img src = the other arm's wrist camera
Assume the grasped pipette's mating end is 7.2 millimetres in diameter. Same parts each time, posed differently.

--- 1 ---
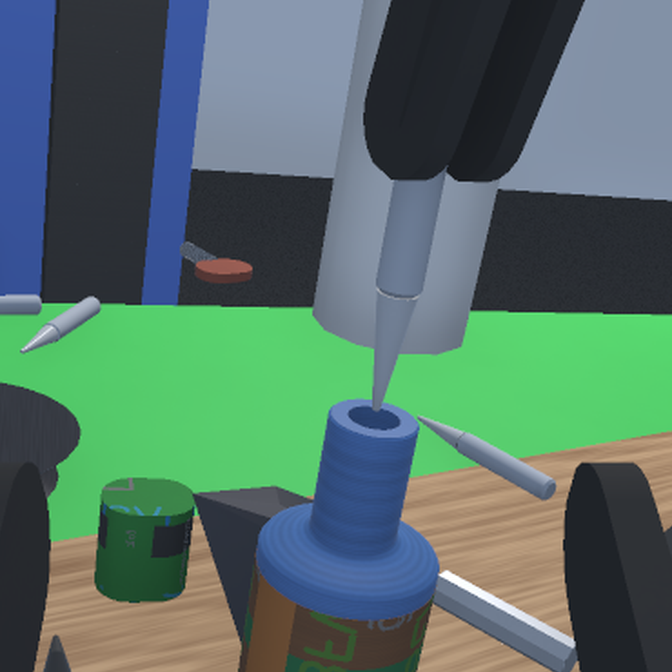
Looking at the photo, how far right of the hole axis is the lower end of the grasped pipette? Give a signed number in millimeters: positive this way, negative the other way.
0.0

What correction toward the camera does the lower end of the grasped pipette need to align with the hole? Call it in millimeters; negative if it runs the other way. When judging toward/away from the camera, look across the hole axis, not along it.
0.0
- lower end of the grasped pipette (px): [375, 409]
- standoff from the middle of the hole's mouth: 1.7 mm

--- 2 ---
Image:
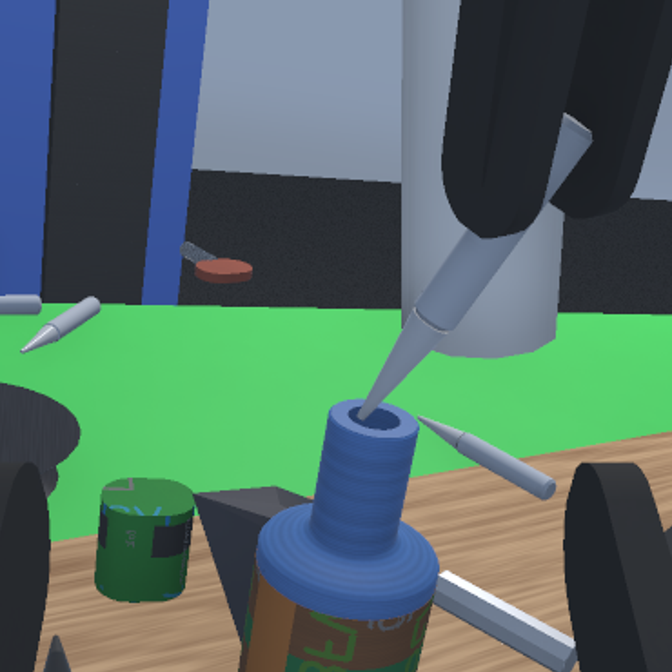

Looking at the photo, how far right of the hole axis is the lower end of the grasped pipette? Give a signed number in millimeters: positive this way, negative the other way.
-2.4

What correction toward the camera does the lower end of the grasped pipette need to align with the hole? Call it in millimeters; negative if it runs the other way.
-2.0
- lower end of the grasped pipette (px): [360, 417]
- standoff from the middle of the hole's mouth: 0.4 mm

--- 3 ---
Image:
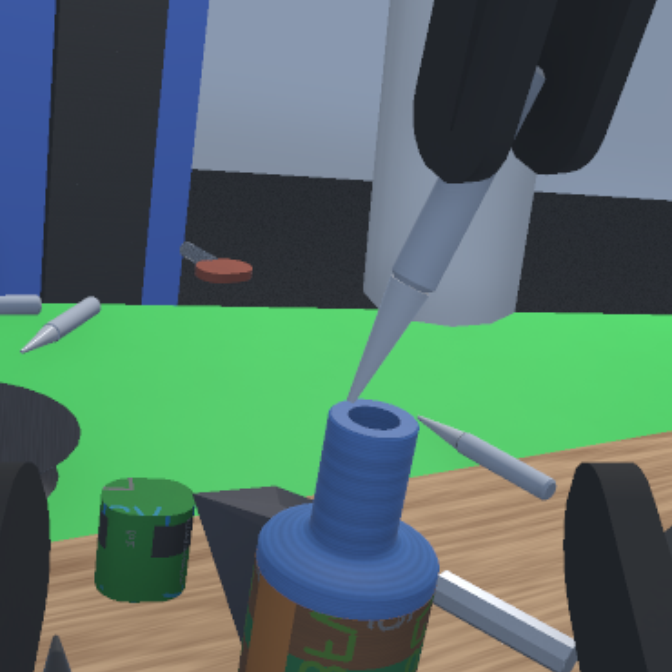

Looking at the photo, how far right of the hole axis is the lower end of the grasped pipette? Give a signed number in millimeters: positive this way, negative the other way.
-4.5

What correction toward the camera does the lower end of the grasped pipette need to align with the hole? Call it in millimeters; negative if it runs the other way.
-8.3
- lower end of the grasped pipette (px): [350, 401]
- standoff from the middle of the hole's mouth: 6.0 mm

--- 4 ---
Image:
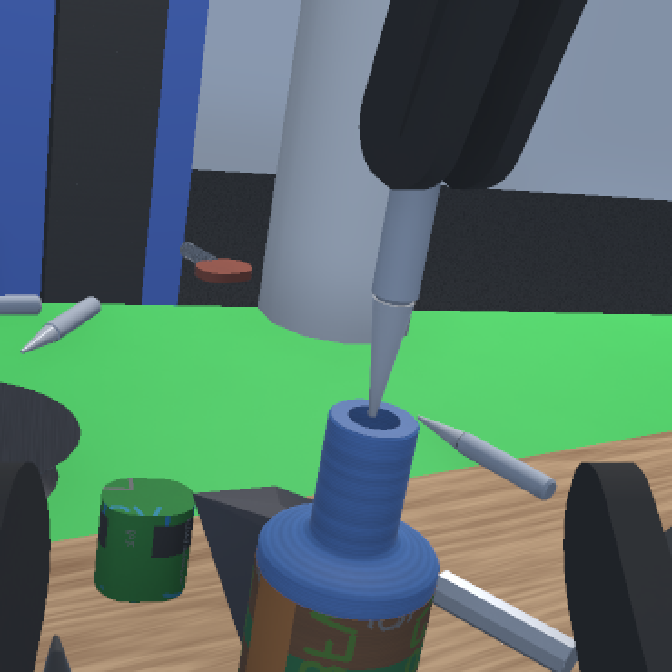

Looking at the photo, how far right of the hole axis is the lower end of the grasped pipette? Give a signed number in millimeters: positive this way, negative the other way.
-0.5

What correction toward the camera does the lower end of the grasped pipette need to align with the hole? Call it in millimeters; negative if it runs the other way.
0.6
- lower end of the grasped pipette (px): [372, 415]
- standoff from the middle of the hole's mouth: 0.2 mm

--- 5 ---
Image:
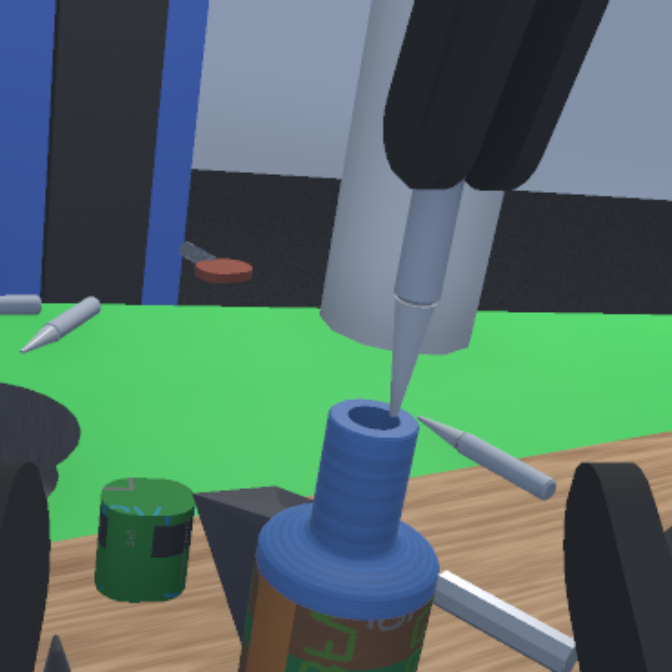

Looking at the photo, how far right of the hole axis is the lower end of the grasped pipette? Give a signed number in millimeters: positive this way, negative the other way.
3.2

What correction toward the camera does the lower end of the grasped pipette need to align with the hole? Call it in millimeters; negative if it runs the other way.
1.5
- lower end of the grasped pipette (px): [393, 415]
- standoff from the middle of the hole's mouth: 0.5 mm

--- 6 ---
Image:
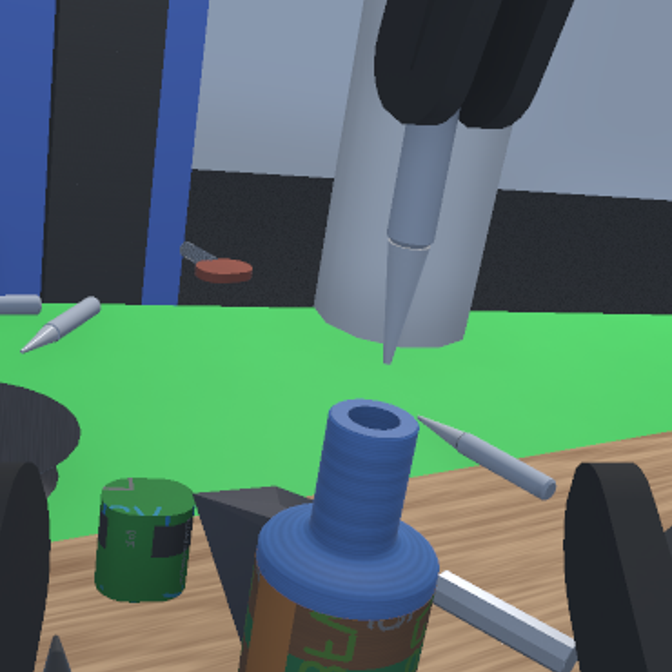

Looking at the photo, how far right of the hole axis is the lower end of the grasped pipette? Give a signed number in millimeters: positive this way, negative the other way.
0.4

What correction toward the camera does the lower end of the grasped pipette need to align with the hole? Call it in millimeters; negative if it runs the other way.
1.7
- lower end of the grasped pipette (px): [386, 362]
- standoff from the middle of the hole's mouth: 10.0 mm

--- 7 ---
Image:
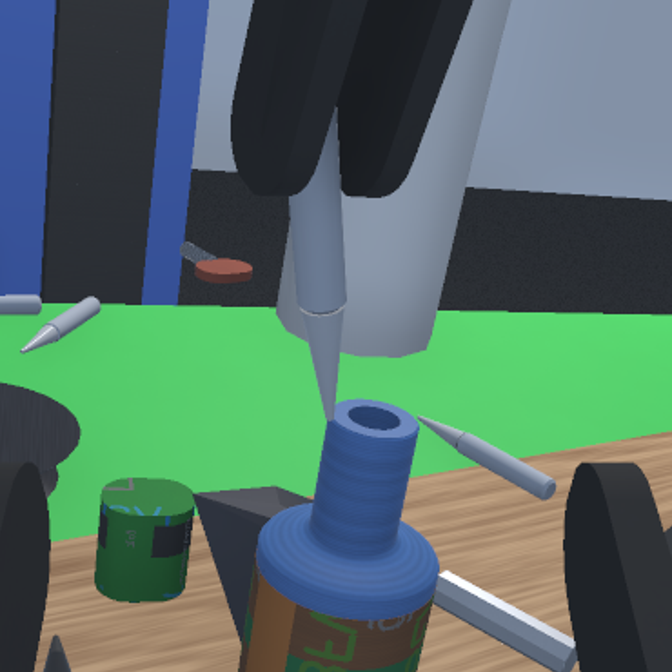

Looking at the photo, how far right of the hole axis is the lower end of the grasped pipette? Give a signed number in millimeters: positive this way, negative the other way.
-7.6

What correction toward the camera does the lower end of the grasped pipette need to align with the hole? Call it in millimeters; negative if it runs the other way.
-5.9
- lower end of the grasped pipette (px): [329, 418]
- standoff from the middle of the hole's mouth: 1.0 mm

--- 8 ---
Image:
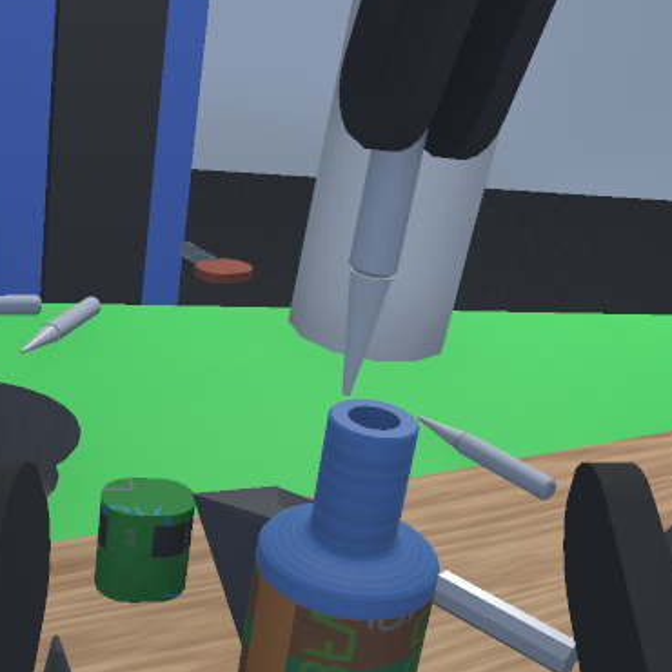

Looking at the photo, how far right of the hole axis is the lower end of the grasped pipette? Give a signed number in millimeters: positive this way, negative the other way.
-5.5

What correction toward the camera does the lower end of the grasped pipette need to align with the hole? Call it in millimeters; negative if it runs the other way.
-5.8
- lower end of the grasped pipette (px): [346, 394]
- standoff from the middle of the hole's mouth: 6.0 mm
